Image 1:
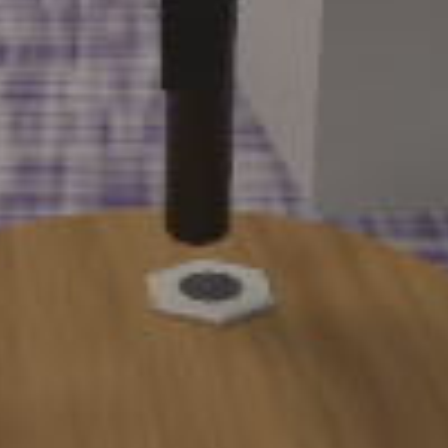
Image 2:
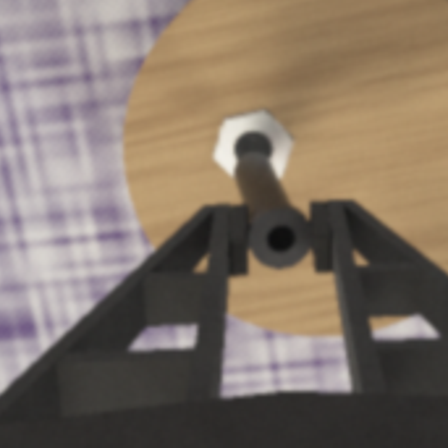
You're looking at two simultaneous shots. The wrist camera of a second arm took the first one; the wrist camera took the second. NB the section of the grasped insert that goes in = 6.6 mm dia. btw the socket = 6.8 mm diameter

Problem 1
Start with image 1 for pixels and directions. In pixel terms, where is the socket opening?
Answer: [210, 286]
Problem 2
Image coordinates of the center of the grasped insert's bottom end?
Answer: [197, 226]
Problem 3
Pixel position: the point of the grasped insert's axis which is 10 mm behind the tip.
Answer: [198, 142]
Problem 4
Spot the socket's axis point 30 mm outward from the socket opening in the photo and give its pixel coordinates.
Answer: [218, 0]
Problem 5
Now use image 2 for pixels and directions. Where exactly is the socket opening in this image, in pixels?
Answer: [253, 149]
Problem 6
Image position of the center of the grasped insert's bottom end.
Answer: [253, 171]
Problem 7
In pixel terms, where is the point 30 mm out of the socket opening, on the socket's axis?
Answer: [236, 214]
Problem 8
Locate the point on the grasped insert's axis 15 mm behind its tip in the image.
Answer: [266, 202]
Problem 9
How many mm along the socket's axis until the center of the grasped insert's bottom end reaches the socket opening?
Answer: 7 mm
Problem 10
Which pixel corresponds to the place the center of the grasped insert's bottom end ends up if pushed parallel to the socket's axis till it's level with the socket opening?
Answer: [256, 158]
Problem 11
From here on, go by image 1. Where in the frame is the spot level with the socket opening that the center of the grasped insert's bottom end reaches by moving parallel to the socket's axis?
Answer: [195, 288]
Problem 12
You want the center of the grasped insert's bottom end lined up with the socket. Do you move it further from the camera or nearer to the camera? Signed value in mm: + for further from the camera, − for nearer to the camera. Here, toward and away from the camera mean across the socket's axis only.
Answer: 0
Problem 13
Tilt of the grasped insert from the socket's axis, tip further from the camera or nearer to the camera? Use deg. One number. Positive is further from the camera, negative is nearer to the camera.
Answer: 12
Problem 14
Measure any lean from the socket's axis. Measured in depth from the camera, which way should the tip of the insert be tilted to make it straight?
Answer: Toward the camera
